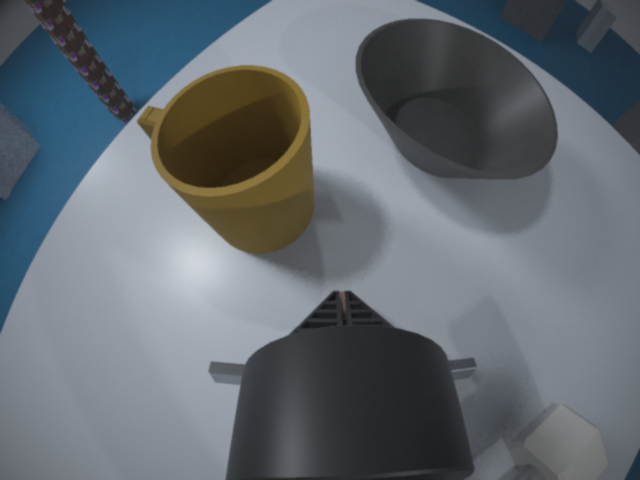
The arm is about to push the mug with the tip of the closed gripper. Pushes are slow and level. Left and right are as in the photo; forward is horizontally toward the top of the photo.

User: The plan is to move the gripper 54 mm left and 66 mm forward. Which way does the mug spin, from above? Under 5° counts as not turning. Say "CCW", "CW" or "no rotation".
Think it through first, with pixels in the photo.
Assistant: The push goes from [341, 295] to [247, 181].
In the photo, it goes mostly up.
The center of mass is at [240, 172]. Projected to the push's height, it's at [242, 177].
The push's line passes through the center of mass.
Pushing up, through the center of mass, slides it with almost no turn.
Answer: no rotation

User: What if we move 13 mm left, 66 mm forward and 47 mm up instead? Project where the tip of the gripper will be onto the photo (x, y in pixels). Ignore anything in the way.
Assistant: [315, 131]
